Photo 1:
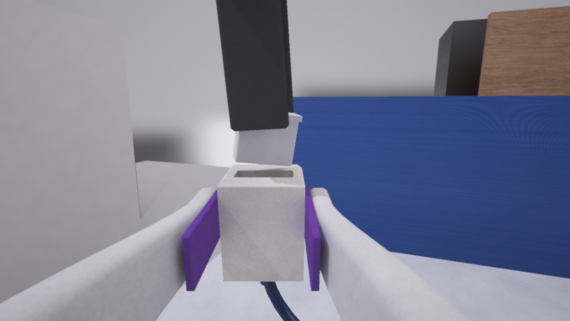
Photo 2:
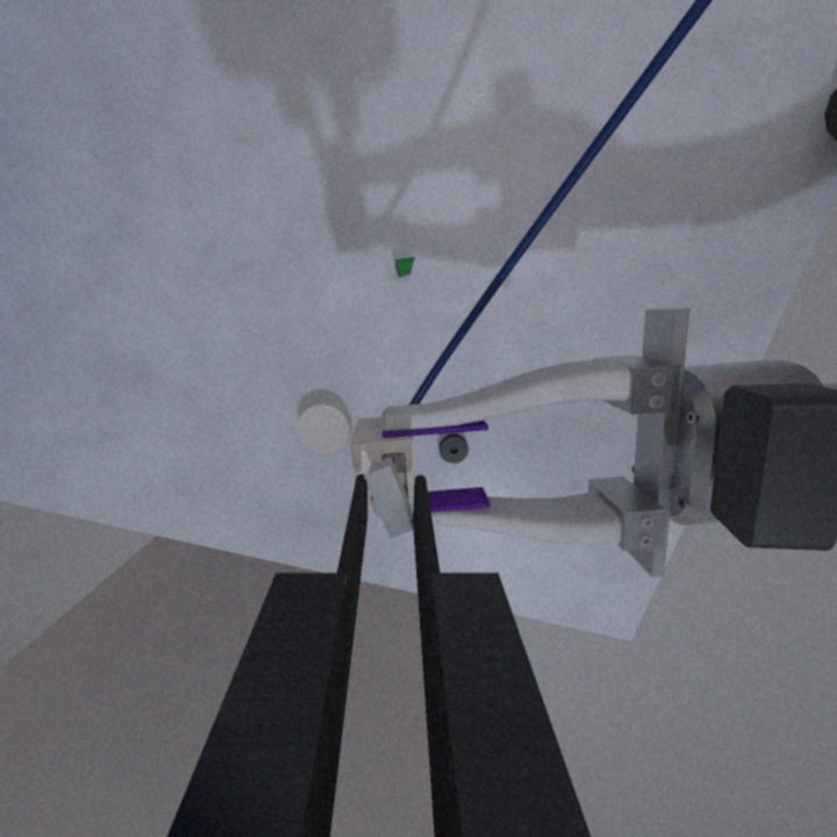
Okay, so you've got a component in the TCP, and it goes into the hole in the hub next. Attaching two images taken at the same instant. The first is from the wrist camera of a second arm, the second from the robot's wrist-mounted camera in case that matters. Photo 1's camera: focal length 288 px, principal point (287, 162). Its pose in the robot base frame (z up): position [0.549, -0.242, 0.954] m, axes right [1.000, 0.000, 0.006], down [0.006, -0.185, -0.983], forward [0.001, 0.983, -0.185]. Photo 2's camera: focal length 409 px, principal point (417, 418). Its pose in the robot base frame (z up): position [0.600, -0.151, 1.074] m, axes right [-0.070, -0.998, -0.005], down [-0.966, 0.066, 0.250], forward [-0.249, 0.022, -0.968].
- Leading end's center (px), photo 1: (262, 161)
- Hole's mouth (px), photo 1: (264, 173)
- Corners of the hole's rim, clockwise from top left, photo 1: (237, 170), (293, 170), (293, 177), (233, 177)
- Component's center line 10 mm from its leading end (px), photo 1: (265, 134)
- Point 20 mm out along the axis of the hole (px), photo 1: (263, 119)
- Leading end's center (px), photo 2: (390, 487)
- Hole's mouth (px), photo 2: (395, 479)
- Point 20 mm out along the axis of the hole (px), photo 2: (396, 503)
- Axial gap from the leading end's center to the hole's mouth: 4 mm
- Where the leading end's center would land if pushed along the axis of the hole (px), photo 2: (390, 482)
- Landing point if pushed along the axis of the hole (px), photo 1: (262, 172)
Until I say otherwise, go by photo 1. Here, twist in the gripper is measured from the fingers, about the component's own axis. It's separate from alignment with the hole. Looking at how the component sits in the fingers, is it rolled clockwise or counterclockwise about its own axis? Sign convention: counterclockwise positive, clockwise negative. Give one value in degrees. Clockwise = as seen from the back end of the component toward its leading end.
23
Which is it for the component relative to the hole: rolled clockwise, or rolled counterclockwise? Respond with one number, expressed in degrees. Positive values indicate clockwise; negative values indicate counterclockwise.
-17
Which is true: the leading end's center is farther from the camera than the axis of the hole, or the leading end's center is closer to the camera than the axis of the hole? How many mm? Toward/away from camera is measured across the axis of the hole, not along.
Farther, 2 mm
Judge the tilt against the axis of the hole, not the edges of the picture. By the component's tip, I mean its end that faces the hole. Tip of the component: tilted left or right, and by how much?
Left by 9°
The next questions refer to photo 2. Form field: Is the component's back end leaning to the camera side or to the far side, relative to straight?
The back end leans 9° to the camera side.
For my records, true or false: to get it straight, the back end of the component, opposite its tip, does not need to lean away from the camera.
False
